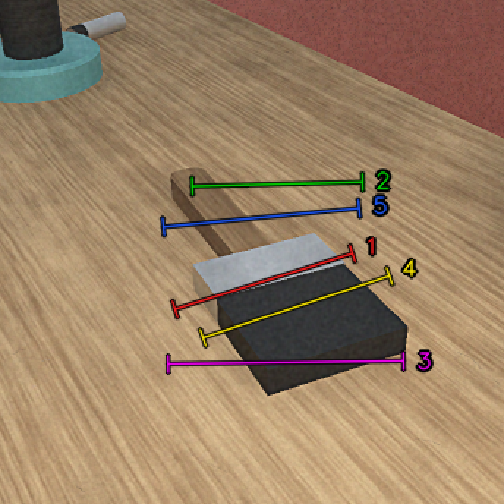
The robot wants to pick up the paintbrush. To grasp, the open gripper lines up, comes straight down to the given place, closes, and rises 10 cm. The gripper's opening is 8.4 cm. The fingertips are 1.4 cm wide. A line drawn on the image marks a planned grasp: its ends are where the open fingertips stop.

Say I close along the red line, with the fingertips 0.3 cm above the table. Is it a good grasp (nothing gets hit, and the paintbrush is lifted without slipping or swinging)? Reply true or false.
true
